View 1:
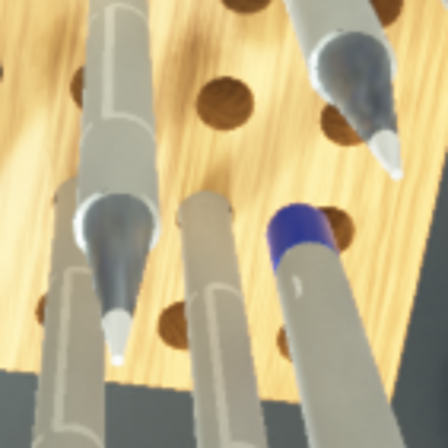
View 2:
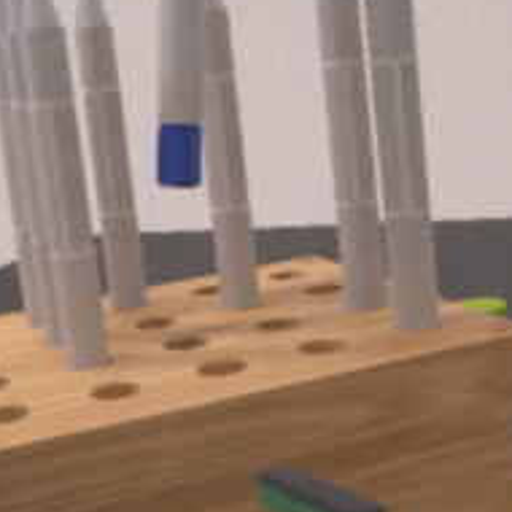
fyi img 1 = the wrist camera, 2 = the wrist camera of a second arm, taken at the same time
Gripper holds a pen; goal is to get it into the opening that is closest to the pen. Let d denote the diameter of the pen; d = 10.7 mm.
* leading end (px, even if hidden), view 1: (297, 231)
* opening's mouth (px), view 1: (225, 104)
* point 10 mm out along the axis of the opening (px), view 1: (230, 131)
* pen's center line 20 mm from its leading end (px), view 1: (315, 295)
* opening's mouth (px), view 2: (185, 343)
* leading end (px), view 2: (179, 187)
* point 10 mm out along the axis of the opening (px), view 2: (180, 304)
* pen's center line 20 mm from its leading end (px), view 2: (180, 101)
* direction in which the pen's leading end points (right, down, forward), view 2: [-0.01, 1.00, 0.07]
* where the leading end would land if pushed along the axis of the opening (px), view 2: (199, 350)
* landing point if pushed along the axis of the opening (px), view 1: (267, 106)
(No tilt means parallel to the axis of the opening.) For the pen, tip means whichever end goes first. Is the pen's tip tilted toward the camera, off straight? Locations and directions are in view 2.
Yes.
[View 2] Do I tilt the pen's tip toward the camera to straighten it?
No.
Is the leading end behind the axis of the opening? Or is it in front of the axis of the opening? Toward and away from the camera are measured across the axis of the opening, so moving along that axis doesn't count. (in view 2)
in front
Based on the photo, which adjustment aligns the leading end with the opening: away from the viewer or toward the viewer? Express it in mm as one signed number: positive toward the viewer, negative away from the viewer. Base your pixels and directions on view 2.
-8
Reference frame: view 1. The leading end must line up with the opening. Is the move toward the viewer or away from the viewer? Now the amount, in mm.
toward, 2 mm
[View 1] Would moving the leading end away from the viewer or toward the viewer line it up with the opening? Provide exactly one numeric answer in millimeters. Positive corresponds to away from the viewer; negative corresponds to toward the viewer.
-2
